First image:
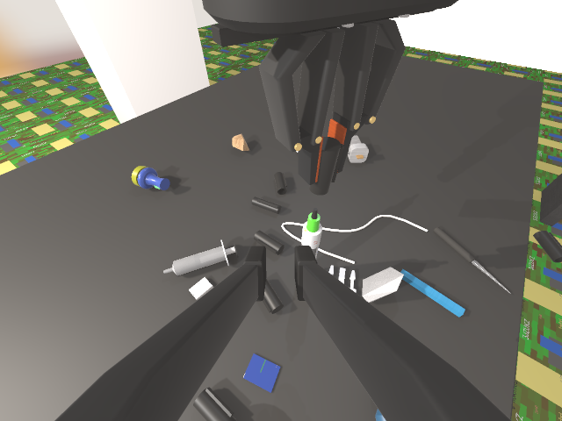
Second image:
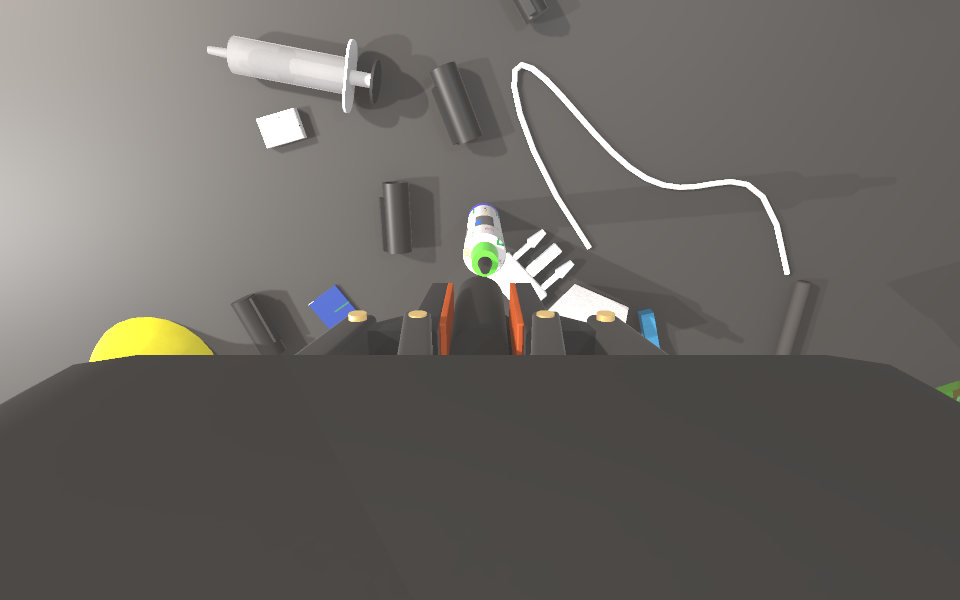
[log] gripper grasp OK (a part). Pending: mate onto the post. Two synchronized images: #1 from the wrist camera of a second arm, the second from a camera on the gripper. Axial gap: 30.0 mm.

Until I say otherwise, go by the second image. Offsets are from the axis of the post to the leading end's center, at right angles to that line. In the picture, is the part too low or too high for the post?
It's too low in the picture.
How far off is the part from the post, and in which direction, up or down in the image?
2.6 mm down
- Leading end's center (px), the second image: (479, 298)
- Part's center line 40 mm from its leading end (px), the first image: (327, 148)
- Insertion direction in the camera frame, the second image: [0.00, -0.31, 0.95]
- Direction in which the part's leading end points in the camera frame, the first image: [-0.03, 0.63, 0.78]
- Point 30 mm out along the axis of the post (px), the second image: (485, 291)
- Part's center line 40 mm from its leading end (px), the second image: (479, 348)
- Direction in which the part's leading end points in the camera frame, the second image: [0.00, -0.37, 0.93]
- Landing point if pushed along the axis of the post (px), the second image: (479, 276)
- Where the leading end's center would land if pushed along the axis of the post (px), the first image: (315, 211)
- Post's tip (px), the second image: (485, 270)
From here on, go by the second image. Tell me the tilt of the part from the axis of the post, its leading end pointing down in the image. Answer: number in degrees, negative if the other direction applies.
-4
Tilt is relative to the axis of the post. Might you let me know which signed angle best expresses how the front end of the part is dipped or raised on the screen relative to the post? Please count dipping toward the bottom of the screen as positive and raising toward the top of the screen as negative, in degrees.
-4°
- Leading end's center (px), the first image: (319, 188)
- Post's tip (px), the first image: (315, 209)
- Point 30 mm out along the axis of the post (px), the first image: (319, 185)
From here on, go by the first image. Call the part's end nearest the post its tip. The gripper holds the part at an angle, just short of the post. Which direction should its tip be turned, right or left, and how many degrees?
Right, 3 degrees
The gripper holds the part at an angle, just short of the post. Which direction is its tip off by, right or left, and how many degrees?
Left, 3 degrees
